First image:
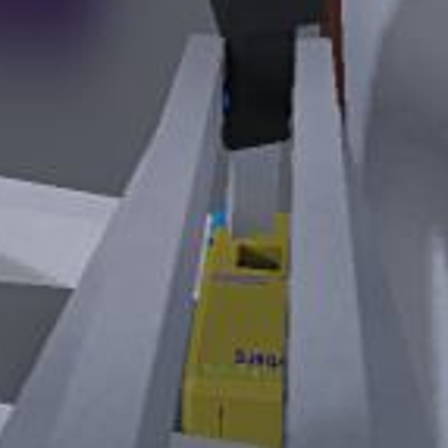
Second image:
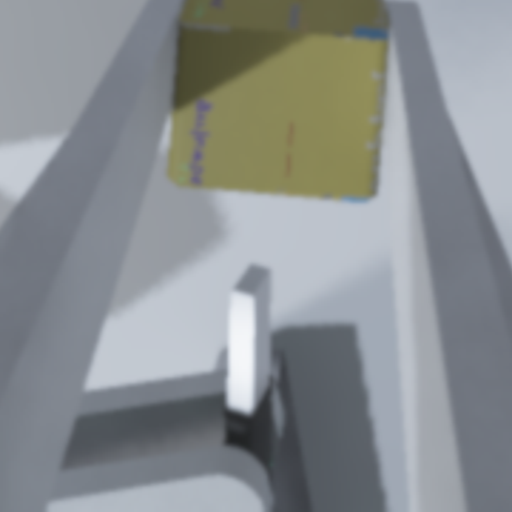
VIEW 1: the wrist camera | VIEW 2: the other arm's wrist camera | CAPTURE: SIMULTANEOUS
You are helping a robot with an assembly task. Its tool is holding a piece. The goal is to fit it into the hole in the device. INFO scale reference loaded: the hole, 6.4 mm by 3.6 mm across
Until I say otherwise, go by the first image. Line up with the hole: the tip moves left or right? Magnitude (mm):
1.5 mm right

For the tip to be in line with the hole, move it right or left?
Right

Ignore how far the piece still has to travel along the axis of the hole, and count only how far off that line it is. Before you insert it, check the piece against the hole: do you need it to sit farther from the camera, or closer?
Farther

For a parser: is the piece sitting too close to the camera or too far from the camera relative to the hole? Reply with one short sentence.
It is too close to the camera.

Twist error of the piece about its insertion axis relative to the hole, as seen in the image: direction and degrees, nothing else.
counterclockwise 19.9°

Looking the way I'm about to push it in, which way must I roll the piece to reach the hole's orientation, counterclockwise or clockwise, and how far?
Clockwise, 19.9°.

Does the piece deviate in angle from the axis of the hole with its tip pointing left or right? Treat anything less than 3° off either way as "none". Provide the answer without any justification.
none

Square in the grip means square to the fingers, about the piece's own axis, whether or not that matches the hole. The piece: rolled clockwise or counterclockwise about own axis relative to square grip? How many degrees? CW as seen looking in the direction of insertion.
17.2° counterclockwise

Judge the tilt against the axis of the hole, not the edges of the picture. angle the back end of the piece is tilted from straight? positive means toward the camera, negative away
-3.1°

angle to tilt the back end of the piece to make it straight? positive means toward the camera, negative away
+3.1°
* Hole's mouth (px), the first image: (259, 256)
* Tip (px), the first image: (250, 226)
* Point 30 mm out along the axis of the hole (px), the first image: (266, 101)
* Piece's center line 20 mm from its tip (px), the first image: (257, 107)
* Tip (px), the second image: (251, 278)
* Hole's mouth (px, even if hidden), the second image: (309, 169)
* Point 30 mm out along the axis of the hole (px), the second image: (292, 392)
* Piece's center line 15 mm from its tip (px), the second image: (249, 389)
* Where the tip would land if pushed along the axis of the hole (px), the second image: (260, 169)
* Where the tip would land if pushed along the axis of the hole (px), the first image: (247, 300)

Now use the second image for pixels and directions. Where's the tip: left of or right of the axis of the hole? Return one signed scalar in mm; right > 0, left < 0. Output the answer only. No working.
-6.7
